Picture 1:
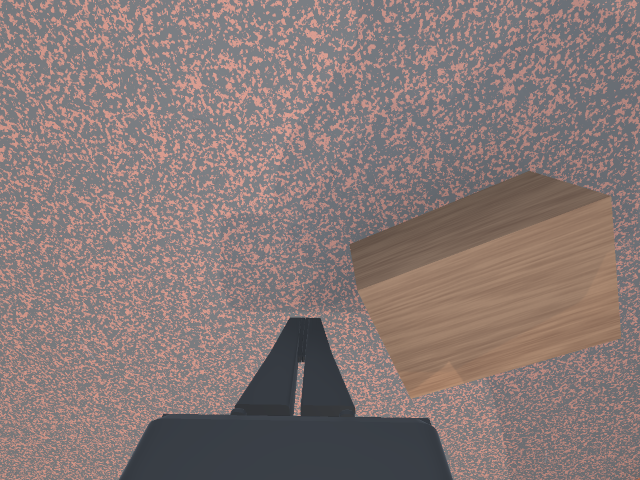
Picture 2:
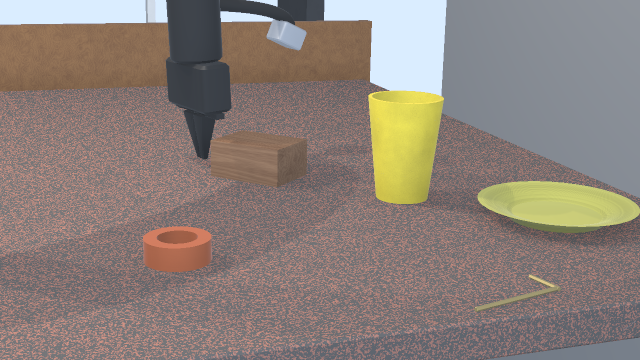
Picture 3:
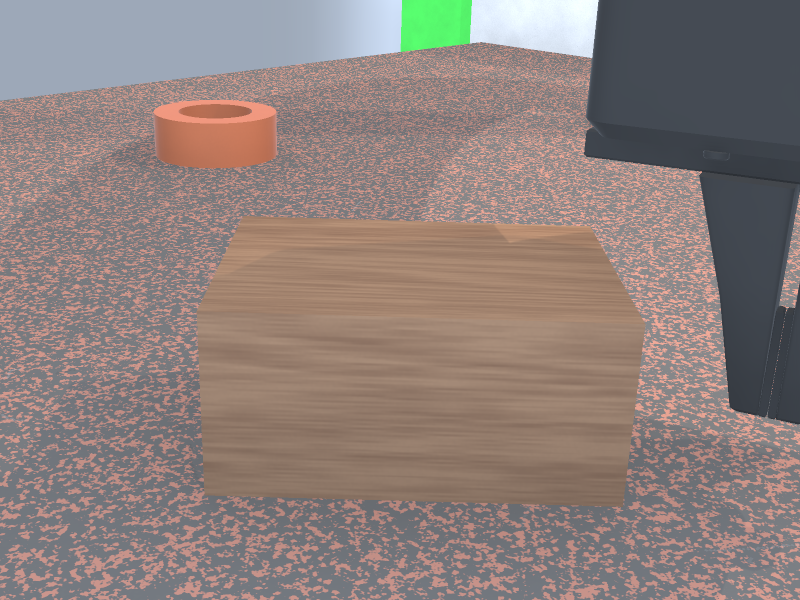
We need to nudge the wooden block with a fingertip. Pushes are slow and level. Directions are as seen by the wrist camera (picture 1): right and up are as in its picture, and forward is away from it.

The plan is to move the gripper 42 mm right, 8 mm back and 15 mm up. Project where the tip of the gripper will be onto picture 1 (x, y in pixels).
[392, 292]

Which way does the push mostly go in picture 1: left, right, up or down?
right

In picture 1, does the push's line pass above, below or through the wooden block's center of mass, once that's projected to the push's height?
Through it

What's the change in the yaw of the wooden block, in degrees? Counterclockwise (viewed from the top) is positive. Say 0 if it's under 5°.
0

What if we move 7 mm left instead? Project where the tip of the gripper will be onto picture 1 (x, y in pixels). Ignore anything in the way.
[290, 320]
